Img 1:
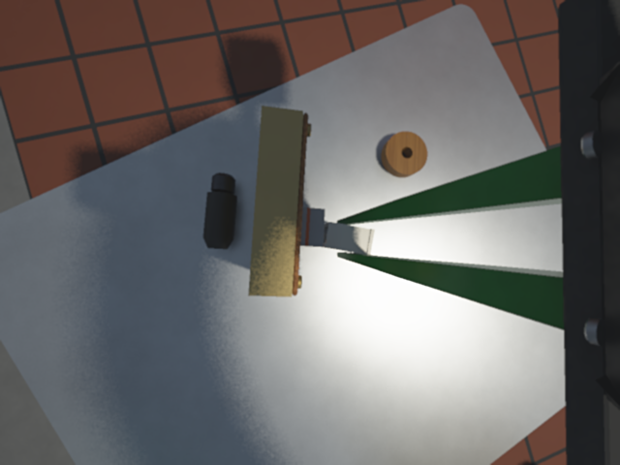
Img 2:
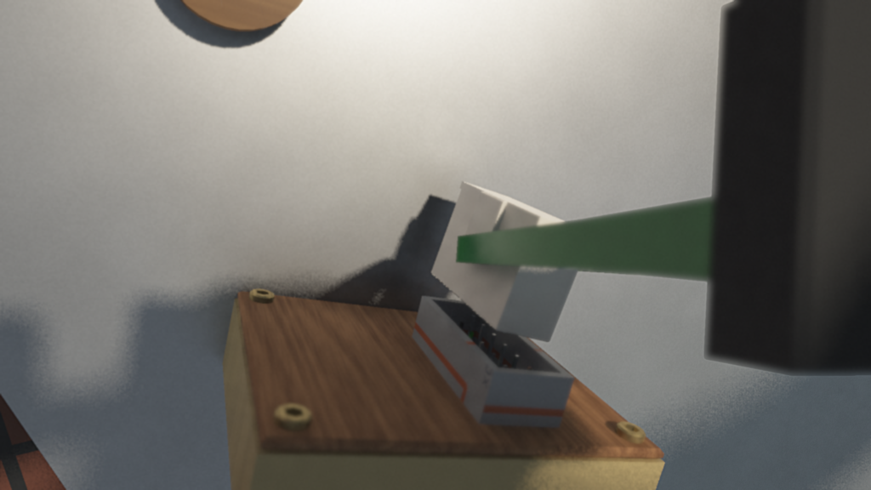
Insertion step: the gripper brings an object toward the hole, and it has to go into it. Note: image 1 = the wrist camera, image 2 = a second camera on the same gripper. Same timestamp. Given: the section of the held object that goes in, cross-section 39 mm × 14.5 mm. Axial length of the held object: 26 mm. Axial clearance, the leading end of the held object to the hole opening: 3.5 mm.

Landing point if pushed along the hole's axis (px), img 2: (480, 317)
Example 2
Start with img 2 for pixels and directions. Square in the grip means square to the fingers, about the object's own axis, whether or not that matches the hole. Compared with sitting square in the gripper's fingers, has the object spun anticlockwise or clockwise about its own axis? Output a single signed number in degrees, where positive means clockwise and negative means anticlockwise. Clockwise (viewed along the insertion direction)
0
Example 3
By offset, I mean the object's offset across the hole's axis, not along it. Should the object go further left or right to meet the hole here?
right
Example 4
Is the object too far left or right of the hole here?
left
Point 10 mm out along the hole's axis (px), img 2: (501, 292)
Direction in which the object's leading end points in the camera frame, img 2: [-0.34, 0.93, 0.15]
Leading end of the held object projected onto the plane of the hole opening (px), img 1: (316, 234)
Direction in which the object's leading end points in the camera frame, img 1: [-0.98, -0.17, -0.11]
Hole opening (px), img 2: (489, 332)
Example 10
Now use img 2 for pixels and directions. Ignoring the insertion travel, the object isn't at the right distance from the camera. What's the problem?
It's too far from the camera.
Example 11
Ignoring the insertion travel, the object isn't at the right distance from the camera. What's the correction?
Bring it closer to the camera.
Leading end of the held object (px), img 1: (321, 235)
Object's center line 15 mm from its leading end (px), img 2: (505, 248)
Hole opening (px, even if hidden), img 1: (318, 230)
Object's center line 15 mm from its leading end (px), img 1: (344, 239)
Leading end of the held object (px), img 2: (484, 304)
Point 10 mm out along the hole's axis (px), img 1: (335, 231)
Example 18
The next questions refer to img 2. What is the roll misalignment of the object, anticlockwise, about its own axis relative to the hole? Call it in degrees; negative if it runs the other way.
1
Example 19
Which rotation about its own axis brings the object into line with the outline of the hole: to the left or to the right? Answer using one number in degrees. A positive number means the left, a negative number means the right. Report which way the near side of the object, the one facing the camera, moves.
1
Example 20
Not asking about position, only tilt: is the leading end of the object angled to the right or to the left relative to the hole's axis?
Left
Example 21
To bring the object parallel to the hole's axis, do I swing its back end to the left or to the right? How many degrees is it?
5 deg left
